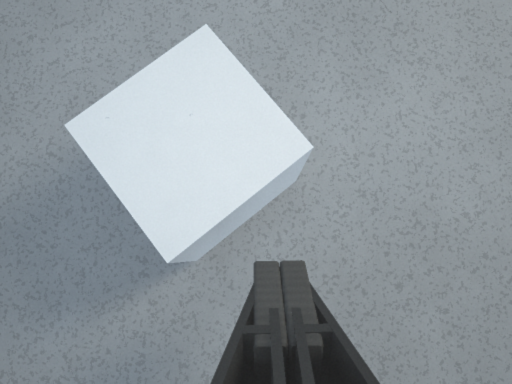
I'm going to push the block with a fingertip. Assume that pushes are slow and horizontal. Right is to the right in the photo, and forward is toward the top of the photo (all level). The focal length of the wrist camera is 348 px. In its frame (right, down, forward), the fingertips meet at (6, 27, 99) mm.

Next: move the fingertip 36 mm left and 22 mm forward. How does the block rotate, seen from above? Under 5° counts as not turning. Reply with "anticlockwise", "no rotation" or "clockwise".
clockwise

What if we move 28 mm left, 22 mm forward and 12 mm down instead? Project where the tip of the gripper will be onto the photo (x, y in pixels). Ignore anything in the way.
(190, 214)

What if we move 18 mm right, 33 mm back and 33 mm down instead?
(325, 372)

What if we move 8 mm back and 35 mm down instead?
(273, 299)

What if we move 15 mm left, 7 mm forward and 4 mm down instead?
(227, 261)
